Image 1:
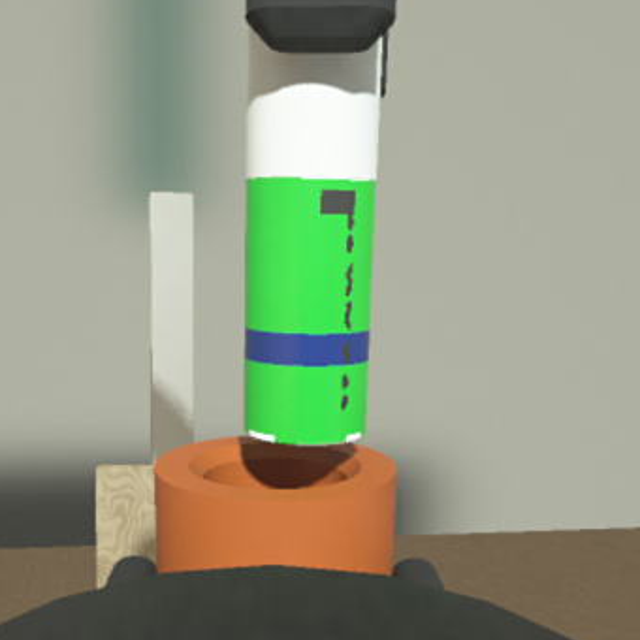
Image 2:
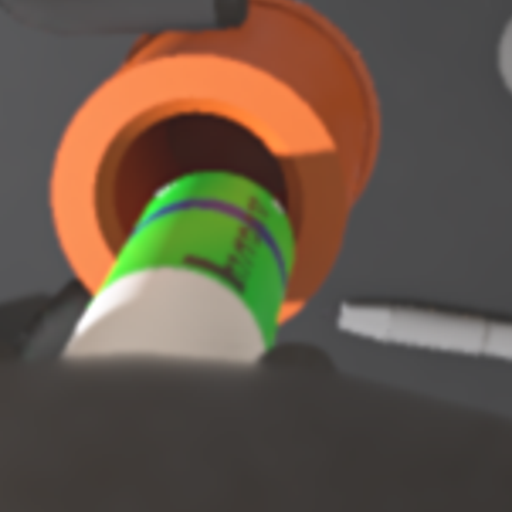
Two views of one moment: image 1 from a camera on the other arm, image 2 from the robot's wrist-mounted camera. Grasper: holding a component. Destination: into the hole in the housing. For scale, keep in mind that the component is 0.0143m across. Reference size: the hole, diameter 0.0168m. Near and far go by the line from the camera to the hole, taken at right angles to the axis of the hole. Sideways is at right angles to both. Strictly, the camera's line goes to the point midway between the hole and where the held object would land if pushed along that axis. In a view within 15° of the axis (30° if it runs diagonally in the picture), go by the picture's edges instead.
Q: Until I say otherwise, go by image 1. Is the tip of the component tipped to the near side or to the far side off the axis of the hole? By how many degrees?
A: Near side, 1°
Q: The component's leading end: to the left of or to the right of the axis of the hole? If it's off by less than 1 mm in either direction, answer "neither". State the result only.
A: Right
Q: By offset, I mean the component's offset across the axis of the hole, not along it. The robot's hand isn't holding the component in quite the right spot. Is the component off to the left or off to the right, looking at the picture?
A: It's off to the right.
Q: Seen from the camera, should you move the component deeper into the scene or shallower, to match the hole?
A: Shallower
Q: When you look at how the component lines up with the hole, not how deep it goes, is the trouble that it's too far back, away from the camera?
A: Yes
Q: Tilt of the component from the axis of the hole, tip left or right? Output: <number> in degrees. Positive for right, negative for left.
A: -1
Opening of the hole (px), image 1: [274, 463]
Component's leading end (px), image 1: [304, 433]
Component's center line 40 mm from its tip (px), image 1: [313, 65]
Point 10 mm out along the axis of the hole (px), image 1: [275, 378]
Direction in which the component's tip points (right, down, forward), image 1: [-0.01, 0.97, 0.24]
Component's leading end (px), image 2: [216, 246]
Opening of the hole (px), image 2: [197, 202]
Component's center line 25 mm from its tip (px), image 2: [177, 343]
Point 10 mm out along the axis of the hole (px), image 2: [179, 231]
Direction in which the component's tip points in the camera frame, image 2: [0.16, -0.24, 0.96]
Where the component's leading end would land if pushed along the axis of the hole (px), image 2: [220, 237]
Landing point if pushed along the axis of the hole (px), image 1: [304, 459]
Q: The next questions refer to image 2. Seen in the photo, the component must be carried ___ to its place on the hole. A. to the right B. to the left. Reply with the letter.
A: B
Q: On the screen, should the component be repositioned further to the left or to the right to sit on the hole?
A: It should be repositioned further to the left.
